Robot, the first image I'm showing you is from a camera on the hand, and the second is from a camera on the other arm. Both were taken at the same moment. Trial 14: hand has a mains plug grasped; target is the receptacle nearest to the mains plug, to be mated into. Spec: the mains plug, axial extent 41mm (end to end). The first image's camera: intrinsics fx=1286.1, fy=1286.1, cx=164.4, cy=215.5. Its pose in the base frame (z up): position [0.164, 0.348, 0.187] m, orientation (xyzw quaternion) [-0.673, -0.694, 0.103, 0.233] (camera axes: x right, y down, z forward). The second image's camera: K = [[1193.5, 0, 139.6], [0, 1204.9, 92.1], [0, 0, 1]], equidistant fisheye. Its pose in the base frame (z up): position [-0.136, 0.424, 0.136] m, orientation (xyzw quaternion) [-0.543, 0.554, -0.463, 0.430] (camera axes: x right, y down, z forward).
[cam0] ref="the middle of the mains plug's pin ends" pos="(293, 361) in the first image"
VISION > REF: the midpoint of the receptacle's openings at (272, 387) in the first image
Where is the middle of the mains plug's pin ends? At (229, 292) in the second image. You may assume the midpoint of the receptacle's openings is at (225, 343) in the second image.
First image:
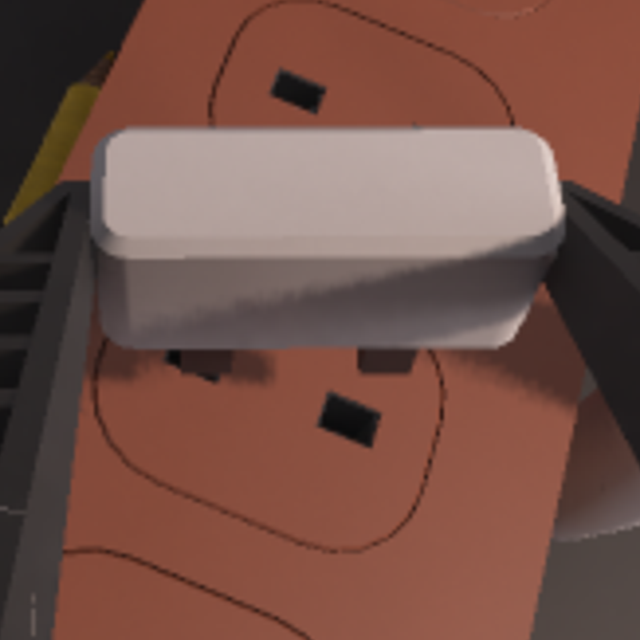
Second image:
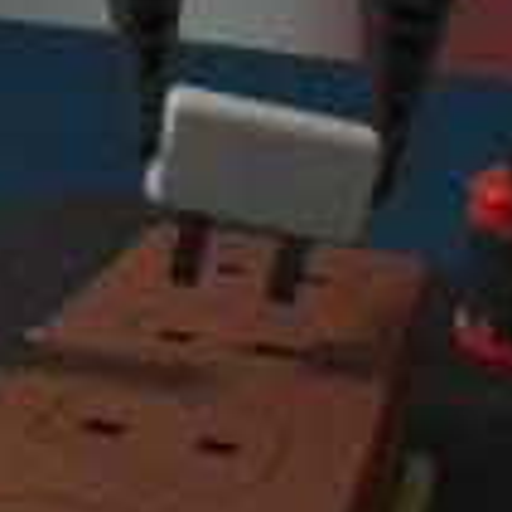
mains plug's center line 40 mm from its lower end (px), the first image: (324, 188)
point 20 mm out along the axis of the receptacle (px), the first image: (316, 330)
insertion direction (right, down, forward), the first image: [-0.18, 0.46, 0.87]
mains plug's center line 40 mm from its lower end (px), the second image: (276, 118)
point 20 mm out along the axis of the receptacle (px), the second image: (230, 257)
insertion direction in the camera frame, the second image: [-0.03, 0.98, 0.20]
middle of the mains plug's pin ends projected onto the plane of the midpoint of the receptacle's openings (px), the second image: (227, 341)
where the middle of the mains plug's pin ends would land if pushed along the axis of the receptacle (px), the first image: (269, 393)
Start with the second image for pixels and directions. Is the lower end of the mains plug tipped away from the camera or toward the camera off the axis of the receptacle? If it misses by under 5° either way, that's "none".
none
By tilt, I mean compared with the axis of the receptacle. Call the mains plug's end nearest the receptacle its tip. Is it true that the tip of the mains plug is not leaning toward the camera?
Yes
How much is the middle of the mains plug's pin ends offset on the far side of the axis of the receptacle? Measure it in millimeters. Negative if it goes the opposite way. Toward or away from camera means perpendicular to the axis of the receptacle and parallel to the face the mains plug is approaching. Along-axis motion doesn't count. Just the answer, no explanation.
0.9
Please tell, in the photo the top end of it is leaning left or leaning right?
right
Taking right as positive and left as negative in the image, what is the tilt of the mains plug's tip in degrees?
-12°
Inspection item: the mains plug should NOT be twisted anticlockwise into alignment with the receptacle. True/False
True
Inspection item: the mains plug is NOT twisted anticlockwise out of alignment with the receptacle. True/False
False
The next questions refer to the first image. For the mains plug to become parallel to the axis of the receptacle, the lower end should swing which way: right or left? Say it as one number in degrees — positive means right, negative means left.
-11
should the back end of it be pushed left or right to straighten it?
right
